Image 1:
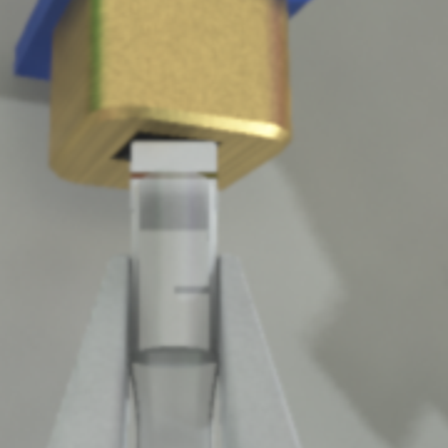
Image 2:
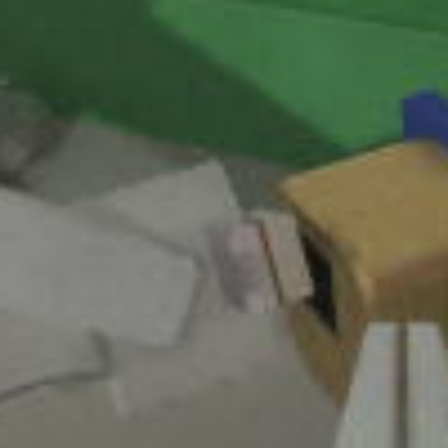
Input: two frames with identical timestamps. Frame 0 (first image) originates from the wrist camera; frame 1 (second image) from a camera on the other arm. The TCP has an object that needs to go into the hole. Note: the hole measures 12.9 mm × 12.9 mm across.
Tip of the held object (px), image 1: [174, 155]
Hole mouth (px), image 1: [164, 150]
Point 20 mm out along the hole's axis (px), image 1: [164, 271]
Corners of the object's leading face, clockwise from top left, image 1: [133, 142], [214, 142], [210, 167], [137, 167]
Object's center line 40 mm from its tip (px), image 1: [174, 420]
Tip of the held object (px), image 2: [289, 249]
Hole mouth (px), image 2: [314, 281]
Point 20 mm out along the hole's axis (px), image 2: [193, 323]
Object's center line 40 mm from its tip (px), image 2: [30, 335]
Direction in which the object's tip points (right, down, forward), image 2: [0.88, -0.32, 0.36]
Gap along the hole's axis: 3.0 mm
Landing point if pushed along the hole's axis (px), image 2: [307, 243]
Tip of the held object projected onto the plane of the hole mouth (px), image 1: [174, 137]
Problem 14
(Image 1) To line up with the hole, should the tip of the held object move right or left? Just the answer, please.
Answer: Left
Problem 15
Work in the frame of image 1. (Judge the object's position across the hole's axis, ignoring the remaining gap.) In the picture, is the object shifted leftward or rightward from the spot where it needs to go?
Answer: It's shifted rightward.
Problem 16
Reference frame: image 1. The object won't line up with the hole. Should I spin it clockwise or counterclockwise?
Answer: Spin it 22° clockwise.
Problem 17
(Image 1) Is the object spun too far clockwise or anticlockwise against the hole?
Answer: anticlockwise
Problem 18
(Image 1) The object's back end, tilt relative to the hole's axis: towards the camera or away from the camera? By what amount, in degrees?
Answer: 0 deg
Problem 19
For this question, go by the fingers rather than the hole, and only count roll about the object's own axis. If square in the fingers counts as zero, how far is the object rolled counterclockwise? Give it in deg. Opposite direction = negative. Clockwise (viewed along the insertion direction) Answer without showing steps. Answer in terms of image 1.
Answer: 0
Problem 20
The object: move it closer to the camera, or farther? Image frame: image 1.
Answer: Farther
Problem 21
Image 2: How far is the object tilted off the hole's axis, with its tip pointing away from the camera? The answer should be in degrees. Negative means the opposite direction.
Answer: 0
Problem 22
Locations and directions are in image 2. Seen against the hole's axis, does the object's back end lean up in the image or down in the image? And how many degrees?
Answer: 0 deg
